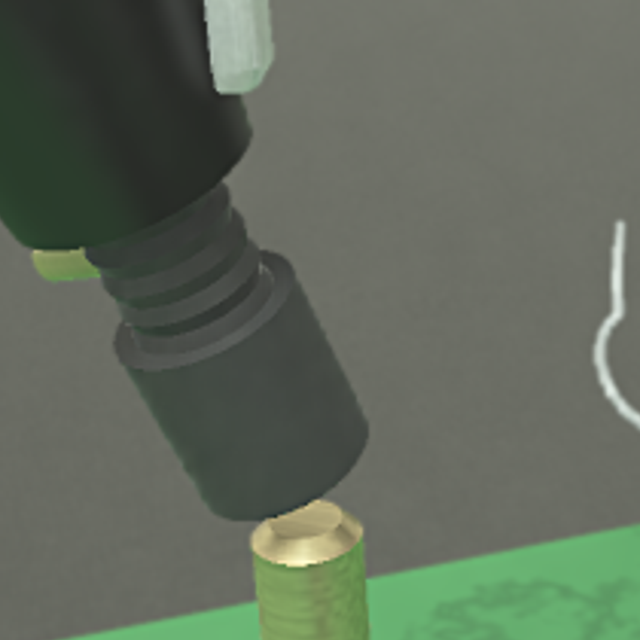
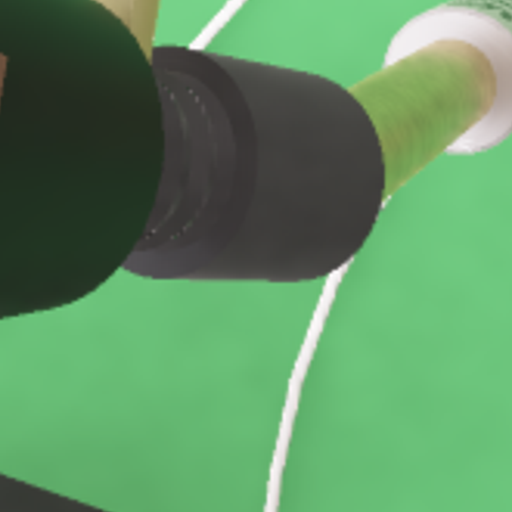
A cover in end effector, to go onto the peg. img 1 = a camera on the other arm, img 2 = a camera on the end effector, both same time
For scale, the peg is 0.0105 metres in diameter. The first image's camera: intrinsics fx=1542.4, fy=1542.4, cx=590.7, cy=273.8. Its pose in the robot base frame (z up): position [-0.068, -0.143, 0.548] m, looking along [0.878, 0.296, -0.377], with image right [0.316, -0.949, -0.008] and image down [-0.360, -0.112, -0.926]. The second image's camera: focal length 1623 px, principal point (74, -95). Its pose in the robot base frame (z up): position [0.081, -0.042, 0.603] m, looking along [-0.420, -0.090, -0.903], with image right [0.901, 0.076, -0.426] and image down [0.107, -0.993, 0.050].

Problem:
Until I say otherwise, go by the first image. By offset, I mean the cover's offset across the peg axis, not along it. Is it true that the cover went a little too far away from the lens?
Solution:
Yes
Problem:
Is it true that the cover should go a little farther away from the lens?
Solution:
No
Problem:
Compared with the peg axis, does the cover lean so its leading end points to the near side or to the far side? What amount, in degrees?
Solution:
far side, 8.0°
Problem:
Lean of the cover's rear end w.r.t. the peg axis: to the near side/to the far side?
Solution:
near side
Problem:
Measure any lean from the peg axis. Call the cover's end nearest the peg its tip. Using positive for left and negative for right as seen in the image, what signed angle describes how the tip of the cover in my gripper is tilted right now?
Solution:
-18.4°
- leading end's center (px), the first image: (285, 459)
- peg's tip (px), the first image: (305, 518)
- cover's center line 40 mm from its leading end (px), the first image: (89, 95)
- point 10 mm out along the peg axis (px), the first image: (297, 425)
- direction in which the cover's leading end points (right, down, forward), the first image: [0.29, 0.79, 0.54]
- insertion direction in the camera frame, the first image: [0.01, 0.93, 0.38]
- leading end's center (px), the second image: (294, 175)
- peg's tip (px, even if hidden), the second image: (308, 181)
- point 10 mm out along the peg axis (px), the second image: (270, 207)
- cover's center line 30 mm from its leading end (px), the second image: (57, 148)
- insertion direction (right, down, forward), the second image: [0.43, -0.05, 0.90]
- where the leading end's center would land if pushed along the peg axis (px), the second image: (315, 161)
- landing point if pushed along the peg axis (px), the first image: (291, 513)
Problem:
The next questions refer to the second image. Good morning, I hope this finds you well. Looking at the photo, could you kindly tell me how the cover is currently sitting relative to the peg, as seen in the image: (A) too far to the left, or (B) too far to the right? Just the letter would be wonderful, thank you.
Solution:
B
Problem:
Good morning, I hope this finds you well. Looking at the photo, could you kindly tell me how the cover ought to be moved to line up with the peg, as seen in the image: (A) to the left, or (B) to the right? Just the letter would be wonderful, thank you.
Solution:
A
